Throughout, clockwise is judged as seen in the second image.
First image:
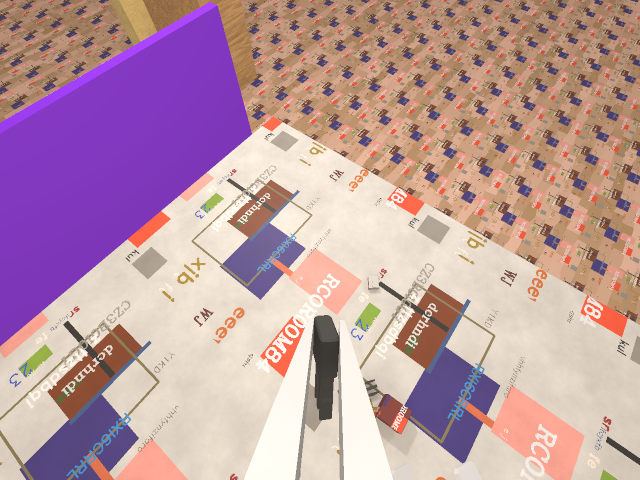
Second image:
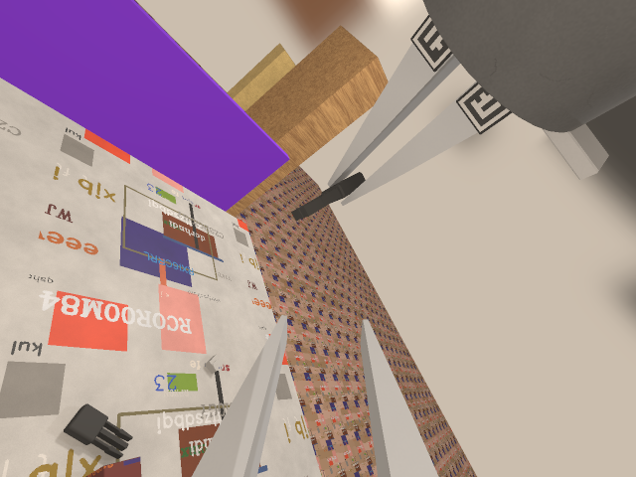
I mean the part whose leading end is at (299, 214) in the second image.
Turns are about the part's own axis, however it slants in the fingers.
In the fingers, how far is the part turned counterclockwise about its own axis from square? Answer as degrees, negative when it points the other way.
-12.8
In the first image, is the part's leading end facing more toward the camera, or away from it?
away
